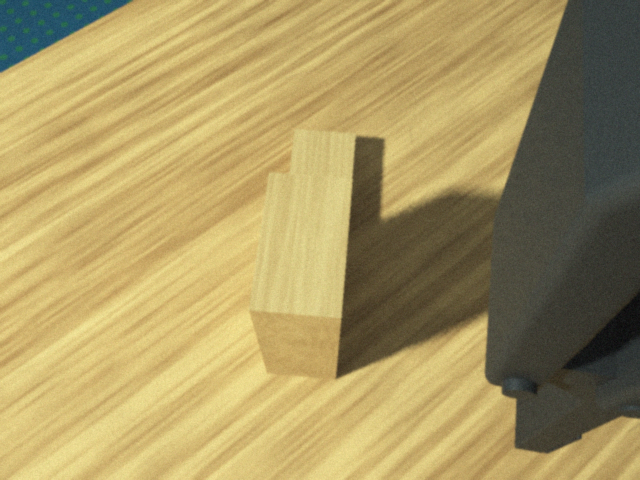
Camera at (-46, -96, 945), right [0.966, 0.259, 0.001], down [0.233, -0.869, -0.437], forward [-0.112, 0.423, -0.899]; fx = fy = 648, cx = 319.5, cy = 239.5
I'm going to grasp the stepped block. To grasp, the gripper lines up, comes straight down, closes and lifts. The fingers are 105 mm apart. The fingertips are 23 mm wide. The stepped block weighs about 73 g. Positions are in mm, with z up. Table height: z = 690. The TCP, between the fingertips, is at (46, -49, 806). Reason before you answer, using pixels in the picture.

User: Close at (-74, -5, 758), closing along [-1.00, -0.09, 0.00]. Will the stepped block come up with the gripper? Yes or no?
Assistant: Open fingertips: (151, 205) and (469, 253)
Their height above the table: 68 mm
Way in: clear.
The fingers overlap it by 7 mm from their tips.
Width at the pads: 28 mm
Once gripped, the pads press on it head-on.
Weight: about 73 g
Center of mass: (308, 264), 3 mm horizontally from the middle of where it's gripped
The pads can hold that.
Answer: Yes
